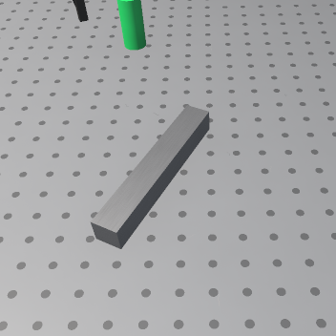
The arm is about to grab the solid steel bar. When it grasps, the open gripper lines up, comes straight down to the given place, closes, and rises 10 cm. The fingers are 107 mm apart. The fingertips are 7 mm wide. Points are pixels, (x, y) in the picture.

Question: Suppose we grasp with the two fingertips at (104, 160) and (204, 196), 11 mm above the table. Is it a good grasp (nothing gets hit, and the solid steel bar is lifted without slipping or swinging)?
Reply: Yes.
